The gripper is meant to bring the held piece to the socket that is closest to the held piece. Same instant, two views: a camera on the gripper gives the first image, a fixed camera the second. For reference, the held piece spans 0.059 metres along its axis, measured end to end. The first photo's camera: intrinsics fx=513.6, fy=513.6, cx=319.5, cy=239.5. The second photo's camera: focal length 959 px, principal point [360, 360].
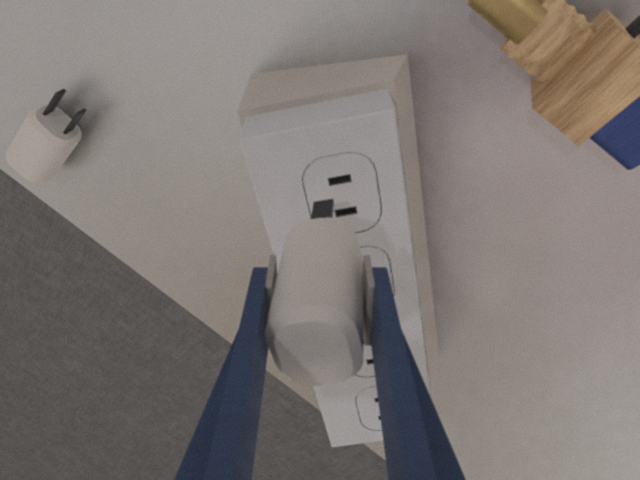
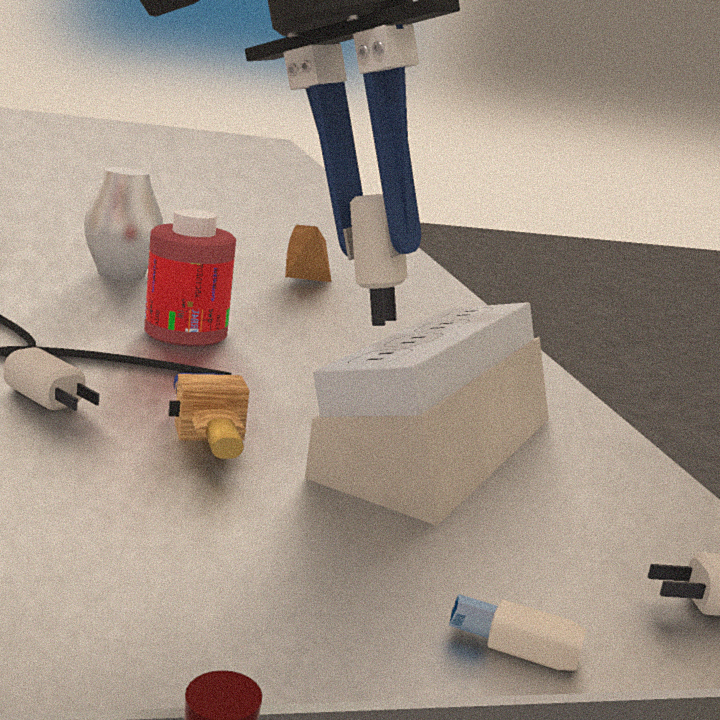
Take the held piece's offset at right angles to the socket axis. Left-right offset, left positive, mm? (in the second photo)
-4.0 mm
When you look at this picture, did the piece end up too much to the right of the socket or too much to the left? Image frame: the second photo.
right
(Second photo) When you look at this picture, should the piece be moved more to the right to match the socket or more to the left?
left
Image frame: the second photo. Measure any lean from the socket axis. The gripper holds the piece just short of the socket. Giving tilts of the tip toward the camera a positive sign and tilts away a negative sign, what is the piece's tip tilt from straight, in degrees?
-2°
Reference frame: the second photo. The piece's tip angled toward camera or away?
away
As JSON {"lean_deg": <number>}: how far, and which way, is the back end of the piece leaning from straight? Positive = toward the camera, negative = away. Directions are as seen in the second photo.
{"lean_deg": 2}
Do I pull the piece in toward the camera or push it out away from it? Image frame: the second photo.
Push it out away from the camera, 3.8 mm.
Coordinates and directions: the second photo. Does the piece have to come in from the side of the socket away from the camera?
No
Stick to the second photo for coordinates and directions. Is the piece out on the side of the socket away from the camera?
No
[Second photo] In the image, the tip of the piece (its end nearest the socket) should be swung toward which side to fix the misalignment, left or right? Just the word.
right
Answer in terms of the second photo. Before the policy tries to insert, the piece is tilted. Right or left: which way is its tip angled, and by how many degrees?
Left, 4 degrees
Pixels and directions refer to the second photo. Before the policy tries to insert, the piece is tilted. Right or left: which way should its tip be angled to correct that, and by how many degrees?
Right, 4 degrees
